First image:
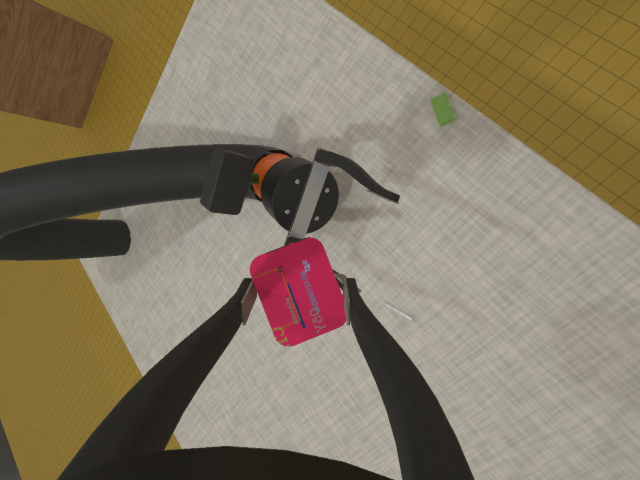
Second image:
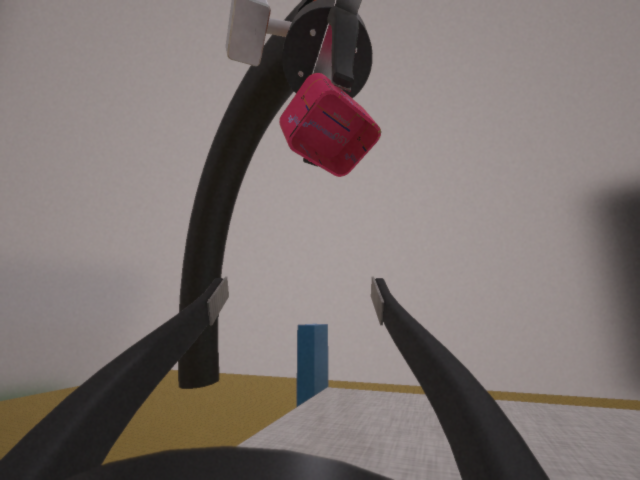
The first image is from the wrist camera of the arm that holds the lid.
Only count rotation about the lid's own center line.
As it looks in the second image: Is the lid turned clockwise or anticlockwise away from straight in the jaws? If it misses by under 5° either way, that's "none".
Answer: Clockwise
